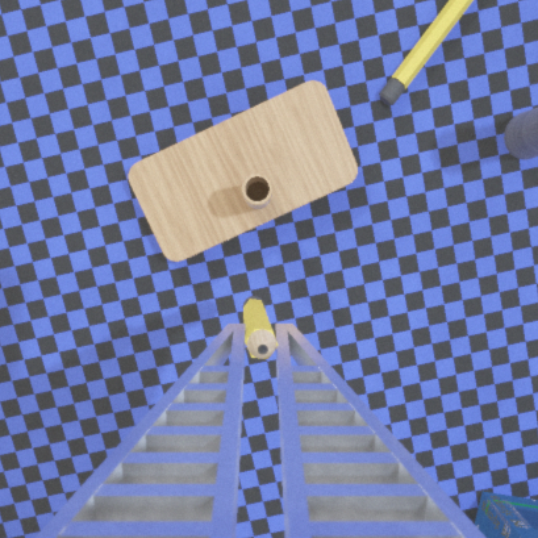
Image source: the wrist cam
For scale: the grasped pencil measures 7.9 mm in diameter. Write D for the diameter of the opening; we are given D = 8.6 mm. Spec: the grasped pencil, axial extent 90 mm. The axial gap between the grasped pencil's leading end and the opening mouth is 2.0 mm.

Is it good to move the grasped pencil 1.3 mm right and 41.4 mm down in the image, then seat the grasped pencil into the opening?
Not yet. That move goes the wrong way. Swing the grasped pencil's top 2° left, pivoting on its bottom. Shift the grasped pencil 1.3 mm right and 41.4 mm up in the image. Then guide it straight in.
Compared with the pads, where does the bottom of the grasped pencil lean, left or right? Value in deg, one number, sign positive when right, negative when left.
-2
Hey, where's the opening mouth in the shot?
(257, 189)
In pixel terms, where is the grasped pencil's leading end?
(253, 306)
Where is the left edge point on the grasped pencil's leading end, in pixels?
(245, 306)
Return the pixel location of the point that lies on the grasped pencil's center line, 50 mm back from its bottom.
(257, 325)
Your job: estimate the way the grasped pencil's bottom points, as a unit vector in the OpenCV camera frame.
[-0.03, -0.17, 0.98]
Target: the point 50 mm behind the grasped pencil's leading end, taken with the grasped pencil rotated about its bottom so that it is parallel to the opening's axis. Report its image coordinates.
(251, 328)
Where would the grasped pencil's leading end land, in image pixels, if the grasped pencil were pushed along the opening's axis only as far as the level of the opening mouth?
(253, 305)
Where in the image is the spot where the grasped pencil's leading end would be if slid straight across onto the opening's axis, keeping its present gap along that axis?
(257, 188)
